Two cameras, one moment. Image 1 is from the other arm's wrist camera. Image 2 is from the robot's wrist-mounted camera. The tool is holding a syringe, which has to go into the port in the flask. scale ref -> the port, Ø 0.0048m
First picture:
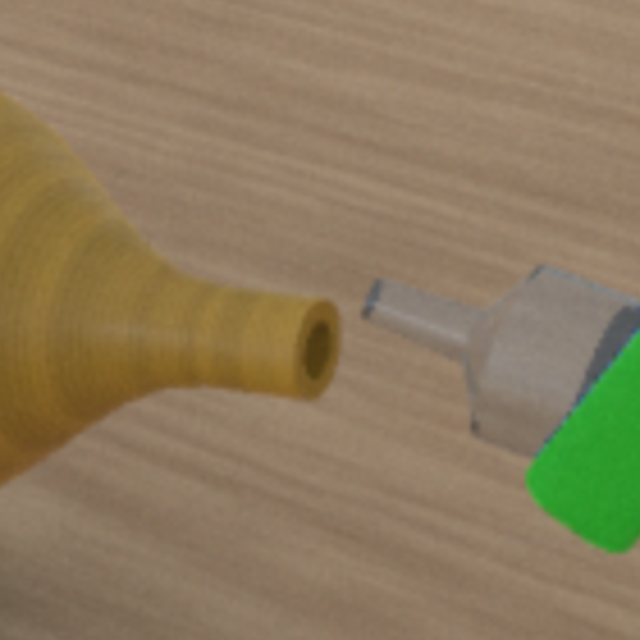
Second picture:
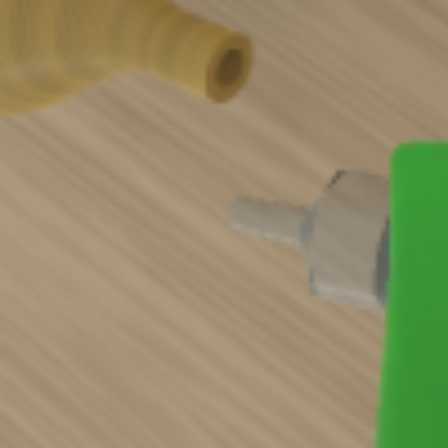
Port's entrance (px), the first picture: (318, 349)
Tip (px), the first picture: (372, 299)
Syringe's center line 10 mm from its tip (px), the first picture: (492, 344)
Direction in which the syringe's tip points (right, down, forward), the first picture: [-0.94, -0.34, 0.07]
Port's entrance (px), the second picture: (229, 68)
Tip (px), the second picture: (235, 211)
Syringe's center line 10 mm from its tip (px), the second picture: (320, 230)
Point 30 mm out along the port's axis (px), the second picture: (446, 161)
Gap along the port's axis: 10.4 mm
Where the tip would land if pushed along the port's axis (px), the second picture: (164, 177)
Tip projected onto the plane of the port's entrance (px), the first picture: (249, 283)
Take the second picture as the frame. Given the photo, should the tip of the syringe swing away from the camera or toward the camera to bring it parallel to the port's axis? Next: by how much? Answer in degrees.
Away, 12 degrees
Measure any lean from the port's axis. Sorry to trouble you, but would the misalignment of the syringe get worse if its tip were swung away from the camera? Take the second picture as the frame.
No
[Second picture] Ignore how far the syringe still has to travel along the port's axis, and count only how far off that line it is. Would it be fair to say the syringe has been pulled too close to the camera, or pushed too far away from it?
pulled
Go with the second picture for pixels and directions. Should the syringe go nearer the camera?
No
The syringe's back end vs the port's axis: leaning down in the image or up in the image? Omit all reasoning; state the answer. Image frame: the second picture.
Up
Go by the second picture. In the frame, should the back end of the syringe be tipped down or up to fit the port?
down
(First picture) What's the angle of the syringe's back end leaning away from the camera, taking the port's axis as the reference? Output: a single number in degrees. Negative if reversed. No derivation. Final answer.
10
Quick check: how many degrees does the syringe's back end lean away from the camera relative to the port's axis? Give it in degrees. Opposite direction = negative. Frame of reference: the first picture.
10
